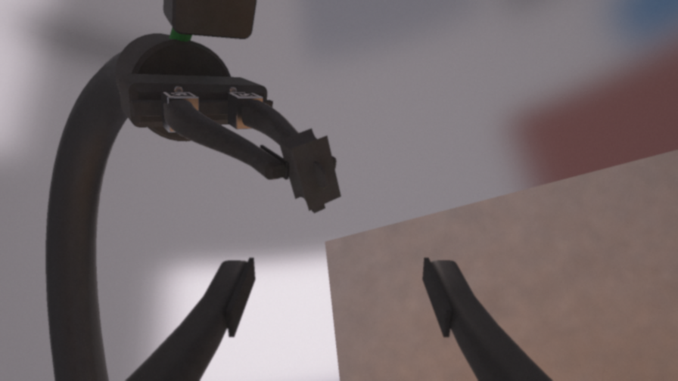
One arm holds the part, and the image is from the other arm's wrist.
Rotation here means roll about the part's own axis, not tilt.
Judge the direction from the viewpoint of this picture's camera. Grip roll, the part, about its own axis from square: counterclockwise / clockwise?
Counterclockwise
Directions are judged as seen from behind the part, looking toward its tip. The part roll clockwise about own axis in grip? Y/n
Yes
